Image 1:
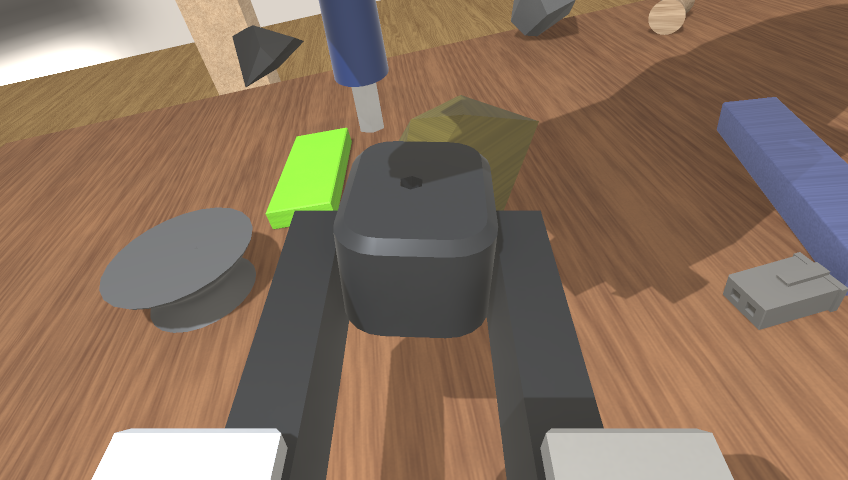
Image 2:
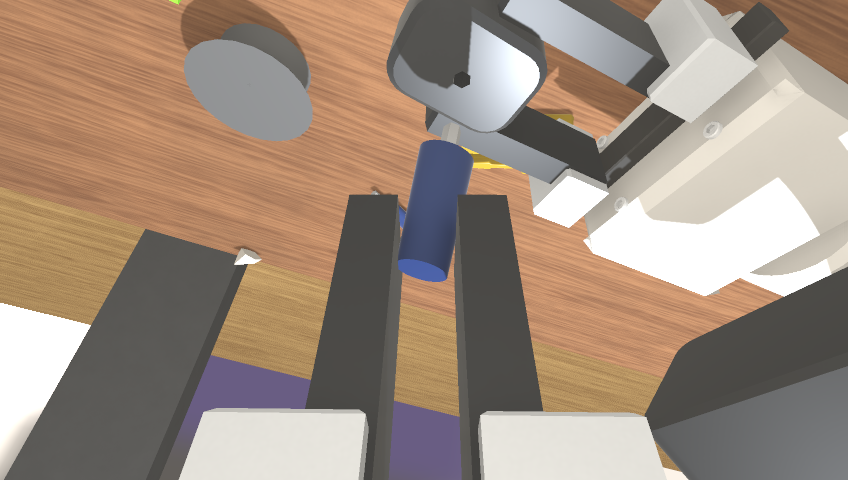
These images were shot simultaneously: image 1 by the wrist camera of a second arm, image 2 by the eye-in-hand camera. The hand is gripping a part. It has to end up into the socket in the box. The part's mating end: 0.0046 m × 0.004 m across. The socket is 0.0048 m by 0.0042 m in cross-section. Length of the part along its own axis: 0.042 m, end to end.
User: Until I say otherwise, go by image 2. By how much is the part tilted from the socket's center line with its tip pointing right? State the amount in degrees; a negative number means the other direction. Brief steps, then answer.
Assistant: Tip at [452, 129]
30 mm back along its center line: [431, 223]
If it were straight, that would be at [444, 216]
The difference has a component of 11.7 px left
At about 4.76 px/mm, that's 11.7 / 4.76 = 2.5 mm
Its back end leans asin(2.5 / 30) = 5° that way, so its tip points right
Answer: 5
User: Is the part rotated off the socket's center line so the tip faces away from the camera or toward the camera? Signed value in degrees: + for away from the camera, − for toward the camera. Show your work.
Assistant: If it were straight, the part would be seen about 36° from end-on
It's seen about 42° from end-on
Its back end leans 42 - 36 = 6° away from the camera, so its tip points toward the camera
Answer: -6
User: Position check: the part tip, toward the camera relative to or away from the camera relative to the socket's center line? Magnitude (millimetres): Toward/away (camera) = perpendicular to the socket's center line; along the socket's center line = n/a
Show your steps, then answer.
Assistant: Image 2: tip at [452, 129], socket at [461, 79]
Image 1: tip at [372, 127], socket at [411, 182]
Let g be the gap along the axis, d the offset away from image 2's camera, and s the offset to the right in image 2
s ≈ -1.3 mm
In image 2 it looks 11.7 mm out along the axis: 0.51 g + 0.86 d + 0.01 s = 11.7
In image 1 it looks 9.4 mm out along the axis: 0.85 g - 0.21 d - 0.49 s = 9.4
Solving: g = 11.9 mm, d = 6.5 mm
Answer: Away, 6.5 mm
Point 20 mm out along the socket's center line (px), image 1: [409, 77]
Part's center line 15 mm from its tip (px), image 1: [354, 35]
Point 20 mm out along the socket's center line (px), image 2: [457, 127]
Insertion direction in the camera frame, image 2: [0.10, -0.76, 0.65]
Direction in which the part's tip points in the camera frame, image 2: [0.18, -0.80, 0.57]
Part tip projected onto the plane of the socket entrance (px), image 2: [455, 101]
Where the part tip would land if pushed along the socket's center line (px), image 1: [376, 187]
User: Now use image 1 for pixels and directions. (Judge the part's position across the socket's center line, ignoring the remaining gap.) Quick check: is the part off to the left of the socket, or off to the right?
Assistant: It's off to the left.
